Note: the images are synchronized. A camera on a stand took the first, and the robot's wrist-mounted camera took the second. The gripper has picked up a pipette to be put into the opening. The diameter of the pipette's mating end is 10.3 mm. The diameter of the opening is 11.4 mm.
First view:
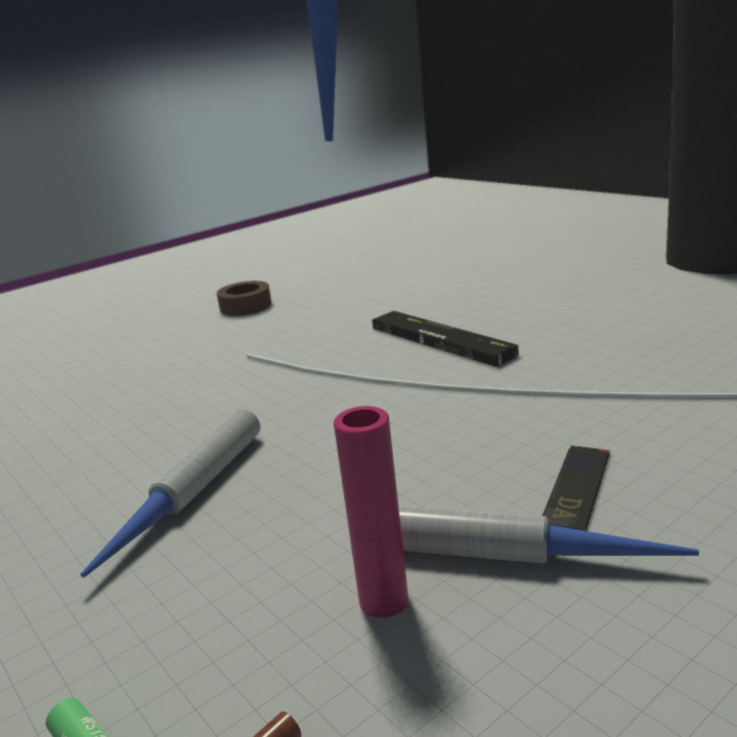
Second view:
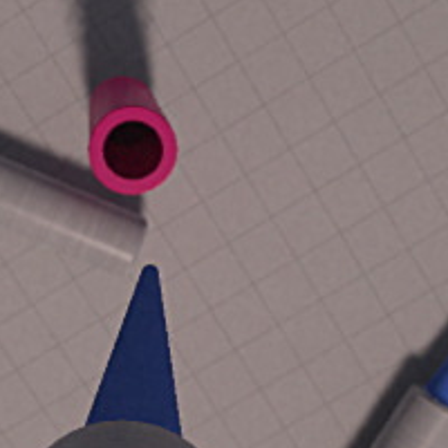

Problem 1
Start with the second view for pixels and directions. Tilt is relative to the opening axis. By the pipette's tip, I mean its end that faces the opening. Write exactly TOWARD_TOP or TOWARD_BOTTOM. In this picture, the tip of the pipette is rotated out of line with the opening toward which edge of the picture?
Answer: TOWARD_TOP
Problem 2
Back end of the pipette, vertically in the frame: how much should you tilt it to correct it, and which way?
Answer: 8°, up
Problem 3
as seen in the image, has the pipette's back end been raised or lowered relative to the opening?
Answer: it's been lowered.
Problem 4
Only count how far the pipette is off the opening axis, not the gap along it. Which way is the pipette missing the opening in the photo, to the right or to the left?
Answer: It's missing it to the left.
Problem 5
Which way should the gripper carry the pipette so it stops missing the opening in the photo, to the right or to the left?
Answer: It should carry it to the right.
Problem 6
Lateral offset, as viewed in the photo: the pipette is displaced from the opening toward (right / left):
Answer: Left
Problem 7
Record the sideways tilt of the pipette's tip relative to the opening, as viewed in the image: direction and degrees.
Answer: Right, 5°
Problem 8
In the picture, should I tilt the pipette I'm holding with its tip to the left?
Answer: Yes
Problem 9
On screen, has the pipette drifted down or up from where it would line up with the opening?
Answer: Down
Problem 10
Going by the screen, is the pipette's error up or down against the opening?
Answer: The error is down on the screen.
